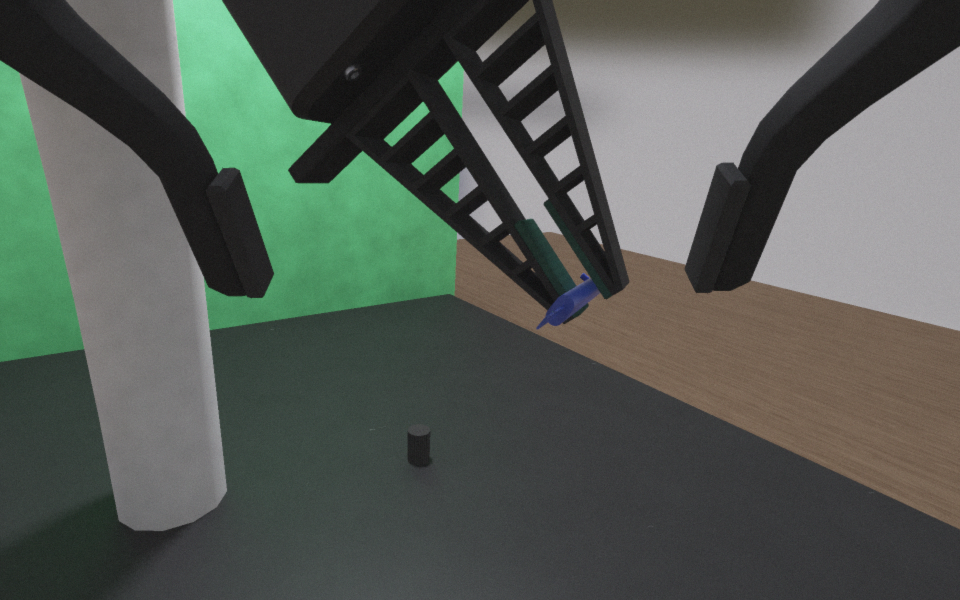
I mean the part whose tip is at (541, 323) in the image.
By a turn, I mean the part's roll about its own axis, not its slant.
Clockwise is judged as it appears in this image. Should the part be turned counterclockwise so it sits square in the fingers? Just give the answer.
No
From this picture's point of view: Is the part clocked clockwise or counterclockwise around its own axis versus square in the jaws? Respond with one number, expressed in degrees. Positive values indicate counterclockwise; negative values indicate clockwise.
18
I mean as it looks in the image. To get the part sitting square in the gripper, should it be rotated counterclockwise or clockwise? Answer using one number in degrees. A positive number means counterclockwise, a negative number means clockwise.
-18
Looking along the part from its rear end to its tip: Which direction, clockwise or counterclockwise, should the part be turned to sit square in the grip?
Counterclockwise
